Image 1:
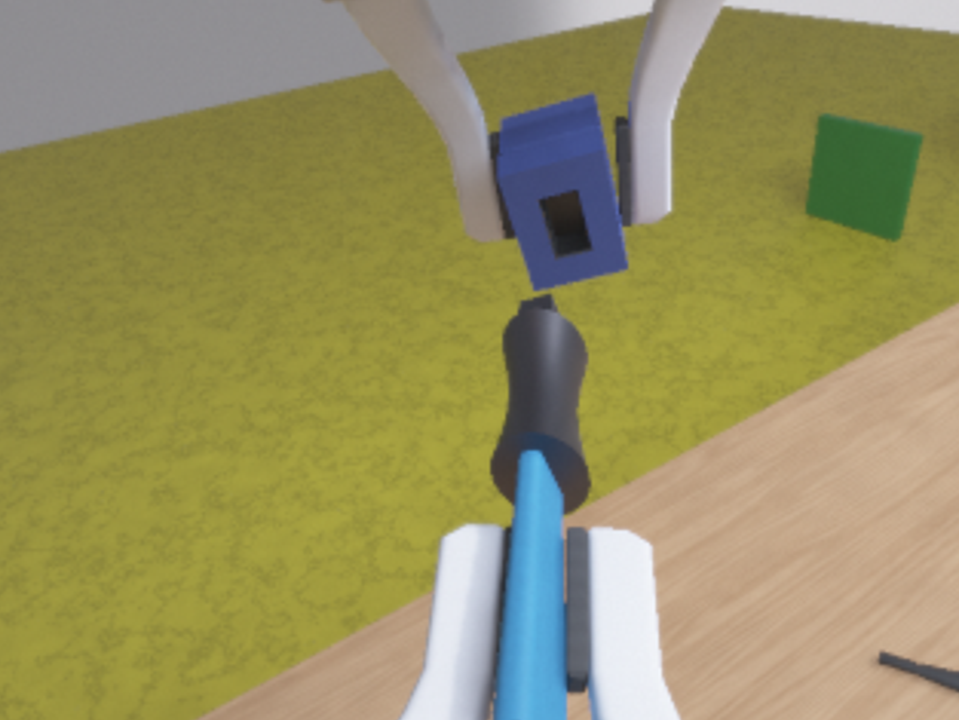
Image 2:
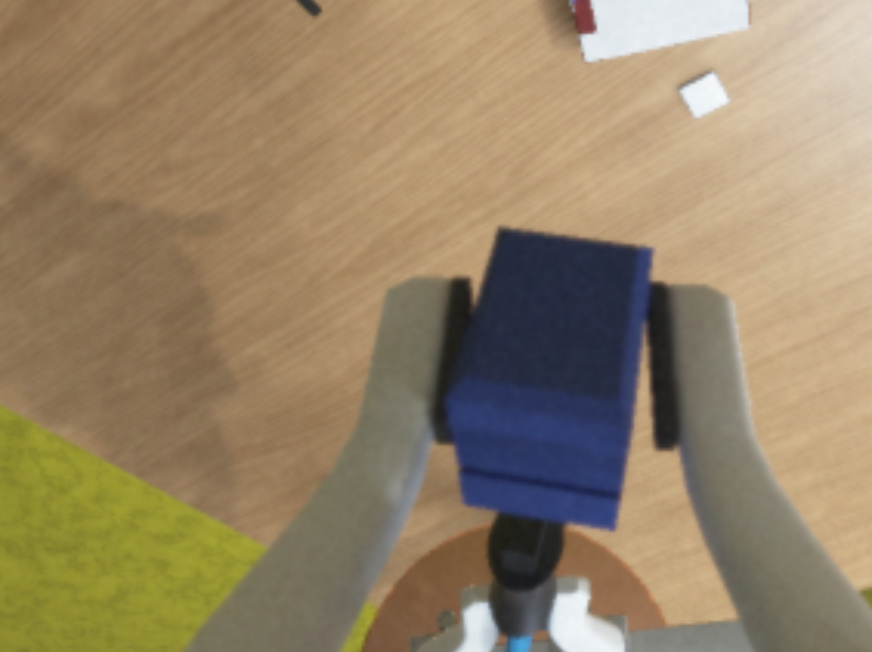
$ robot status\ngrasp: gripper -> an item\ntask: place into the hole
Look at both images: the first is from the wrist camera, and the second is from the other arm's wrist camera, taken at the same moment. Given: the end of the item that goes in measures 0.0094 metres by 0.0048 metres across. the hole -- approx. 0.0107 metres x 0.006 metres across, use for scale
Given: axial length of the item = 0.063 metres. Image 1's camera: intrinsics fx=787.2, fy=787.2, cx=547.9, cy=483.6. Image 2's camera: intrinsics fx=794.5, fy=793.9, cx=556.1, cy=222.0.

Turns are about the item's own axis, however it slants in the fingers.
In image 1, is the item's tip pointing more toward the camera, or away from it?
away

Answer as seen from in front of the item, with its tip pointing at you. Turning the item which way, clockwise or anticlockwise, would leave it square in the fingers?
anticlockwise

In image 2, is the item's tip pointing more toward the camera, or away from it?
toward

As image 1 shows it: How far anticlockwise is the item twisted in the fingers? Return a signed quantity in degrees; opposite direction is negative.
20
